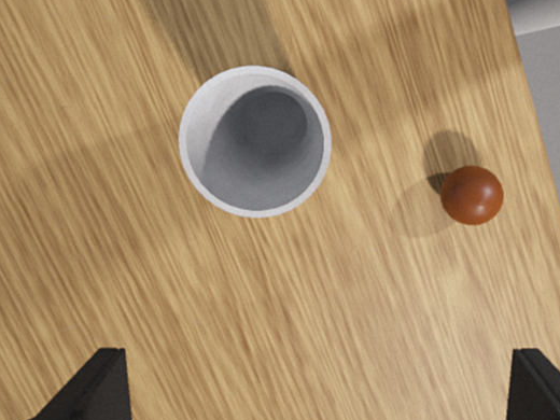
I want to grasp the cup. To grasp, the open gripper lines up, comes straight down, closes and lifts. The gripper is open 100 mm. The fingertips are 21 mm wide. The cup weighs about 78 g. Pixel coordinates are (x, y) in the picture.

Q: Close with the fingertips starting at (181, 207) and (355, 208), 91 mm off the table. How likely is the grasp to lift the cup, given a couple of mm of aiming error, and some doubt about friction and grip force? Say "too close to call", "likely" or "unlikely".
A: unlikely
